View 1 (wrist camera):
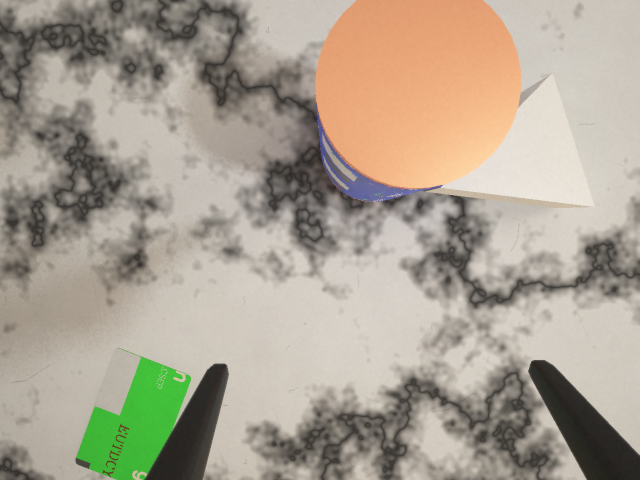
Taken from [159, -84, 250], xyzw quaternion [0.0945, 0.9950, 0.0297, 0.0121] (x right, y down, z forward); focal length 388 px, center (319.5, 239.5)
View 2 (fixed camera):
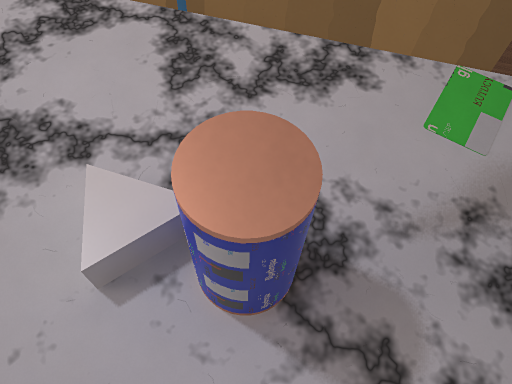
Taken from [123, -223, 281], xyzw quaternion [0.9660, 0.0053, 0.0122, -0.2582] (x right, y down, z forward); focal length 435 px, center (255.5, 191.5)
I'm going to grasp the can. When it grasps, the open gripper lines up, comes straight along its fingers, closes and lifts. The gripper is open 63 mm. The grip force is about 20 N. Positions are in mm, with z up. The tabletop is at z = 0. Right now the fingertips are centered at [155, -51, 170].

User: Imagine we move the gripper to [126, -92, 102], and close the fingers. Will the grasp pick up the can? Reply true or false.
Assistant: false

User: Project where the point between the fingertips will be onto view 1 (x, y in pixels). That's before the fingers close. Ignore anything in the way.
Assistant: [410, 179]

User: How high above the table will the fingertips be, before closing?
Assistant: 102 mm
